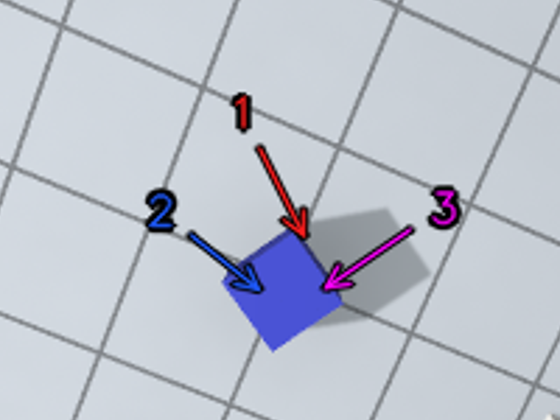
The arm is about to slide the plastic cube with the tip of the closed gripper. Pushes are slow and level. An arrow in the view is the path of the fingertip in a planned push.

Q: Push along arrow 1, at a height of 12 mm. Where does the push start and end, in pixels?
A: From (259, 148) to (303, 235)

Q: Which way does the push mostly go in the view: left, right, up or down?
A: down

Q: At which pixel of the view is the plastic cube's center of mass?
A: (283, 286)

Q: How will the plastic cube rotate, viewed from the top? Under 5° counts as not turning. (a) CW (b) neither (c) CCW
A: a
